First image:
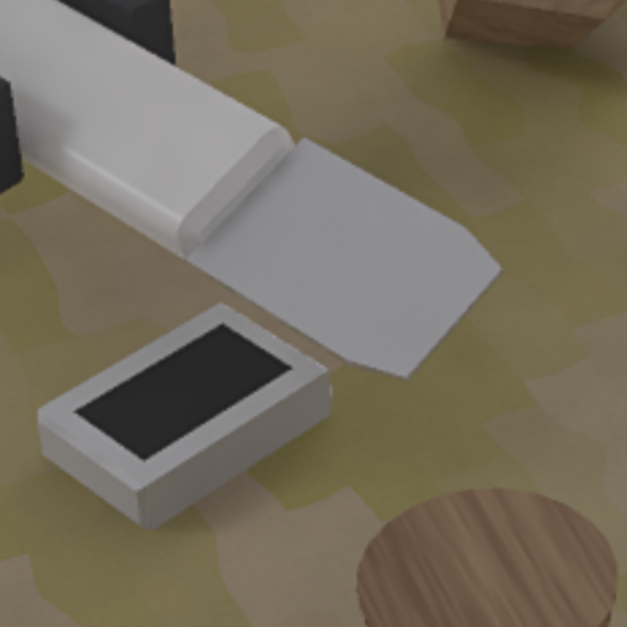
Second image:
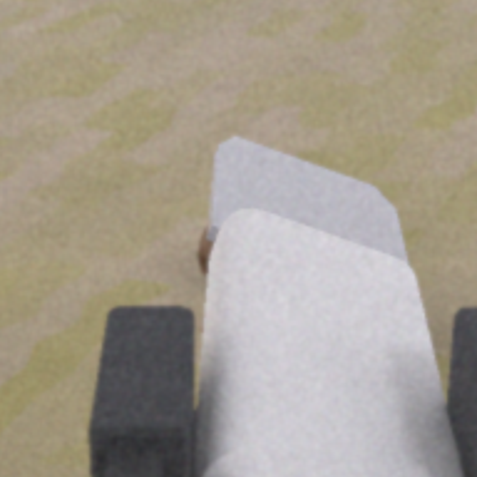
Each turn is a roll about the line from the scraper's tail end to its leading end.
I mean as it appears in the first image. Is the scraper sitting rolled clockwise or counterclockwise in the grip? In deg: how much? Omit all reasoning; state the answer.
counterclockwise, 20°
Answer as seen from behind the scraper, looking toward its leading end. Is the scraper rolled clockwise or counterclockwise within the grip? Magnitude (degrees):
clockwise, 20°
